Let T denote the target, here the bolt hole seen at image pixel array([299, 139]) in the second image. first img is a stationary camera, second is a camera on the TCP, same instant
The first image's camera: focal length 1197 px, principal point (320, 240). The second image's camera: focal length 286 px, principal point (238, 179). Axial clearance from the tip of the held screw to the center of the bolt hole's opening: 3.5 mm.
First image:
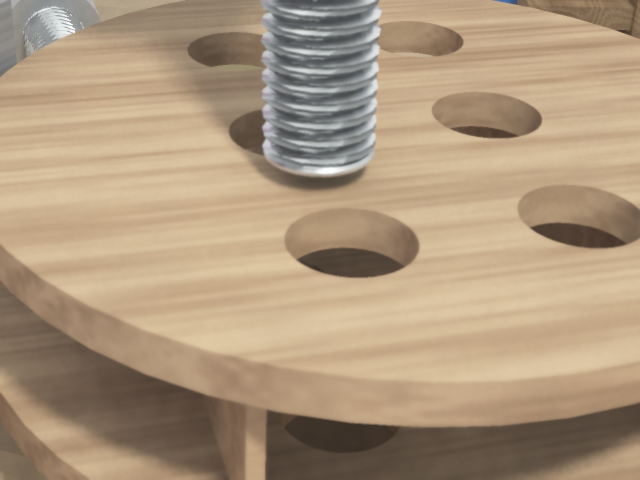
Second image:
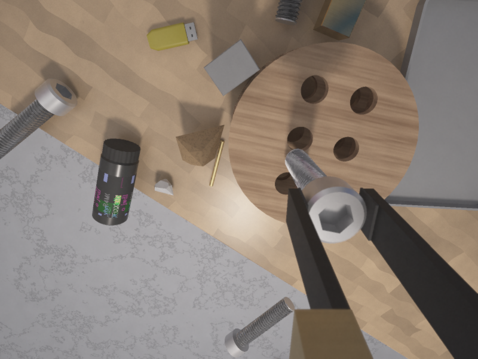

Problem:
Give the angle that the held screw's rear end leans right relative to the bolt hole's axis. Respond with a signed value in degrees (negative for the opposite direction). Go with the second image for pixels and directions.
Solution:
0

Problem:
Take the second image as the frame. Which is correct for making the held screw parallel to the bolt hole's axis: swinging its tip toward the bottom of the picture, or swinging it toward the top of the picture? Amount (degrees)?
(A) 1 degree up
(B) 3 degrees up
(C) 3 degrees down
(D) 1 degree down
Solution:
B

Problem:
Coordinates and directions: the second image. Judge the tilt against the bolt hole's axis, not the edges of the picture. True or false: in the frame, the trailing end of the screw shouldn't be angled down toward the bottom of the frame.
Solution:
False

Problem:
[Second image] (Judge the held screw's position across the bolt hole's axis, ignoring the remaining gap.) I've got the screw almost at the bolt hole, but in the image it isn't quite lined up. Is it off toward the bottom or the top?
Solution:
bottom

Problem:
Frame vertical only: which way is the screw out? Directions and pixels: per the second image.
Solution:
Toward the bottom

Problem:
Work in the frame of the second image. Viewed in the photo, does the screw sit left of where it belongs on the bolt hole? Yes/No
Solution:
Yes

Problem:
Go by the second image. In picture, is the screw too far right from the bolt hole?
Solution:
No
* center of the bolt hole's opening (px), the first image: (286, 131)
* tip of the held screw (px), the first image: (318, 154)
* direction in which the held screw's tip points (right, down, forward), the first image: [-0.02, 0.88, 0.48]
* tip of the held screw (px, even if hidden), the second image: (296, 160)
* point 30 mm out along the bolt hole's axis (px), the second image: (307, 149)
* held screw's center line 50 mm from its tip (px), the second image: (309, 179)
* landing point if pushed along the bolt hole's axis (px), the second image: (295, 158)
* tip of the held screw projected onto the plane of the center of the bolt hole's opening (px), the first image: (318, 172)

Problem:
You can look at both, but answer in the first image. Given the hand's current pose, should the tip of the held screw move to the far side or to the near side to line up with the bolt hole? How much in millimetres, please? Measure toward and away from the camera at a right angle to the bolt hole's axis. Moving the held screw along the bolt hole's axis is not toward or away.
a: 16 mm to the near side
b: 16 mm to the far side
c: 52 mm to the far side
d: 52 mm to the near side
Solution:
b

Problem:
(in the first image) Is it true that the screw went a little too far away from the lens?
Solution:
No
